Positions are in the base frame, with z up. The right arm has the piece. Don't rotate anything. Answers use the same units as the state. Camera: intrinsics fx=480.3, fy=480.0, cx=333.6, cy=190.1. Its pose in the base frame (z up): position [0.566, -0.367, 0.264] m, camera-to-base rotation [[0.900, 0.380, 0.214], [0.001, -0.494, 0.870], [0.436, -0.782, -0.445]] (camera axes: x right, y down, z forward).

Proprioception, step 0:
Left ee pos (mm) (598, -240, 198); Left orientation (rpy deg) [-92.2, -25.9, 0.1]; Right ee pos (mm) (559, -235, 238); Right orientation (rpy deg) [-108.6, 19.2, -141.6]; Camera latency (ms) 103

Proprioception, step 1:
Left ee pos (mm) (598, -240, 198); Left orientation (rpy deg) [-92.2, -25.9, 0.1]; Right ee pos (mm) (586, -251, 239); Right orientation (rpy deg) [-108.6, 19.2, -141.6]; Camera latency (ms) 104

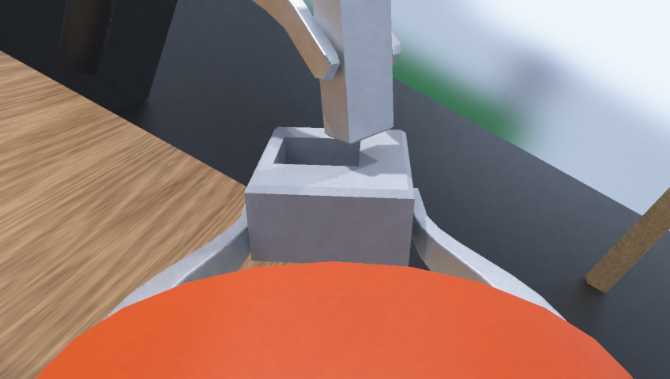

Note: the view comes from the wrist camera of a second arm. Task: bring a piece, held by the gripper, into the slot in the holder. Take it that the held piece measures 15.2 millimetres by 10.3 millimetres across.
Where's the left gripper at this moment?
(598, -240, 198)
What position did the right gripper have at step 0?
(559, -235, 238)
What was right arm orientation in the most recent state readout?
[-108.6, 19.2, -141.6]
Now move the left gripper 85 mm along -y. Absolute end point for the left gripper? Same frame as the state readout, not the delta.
(598, -325, 198)
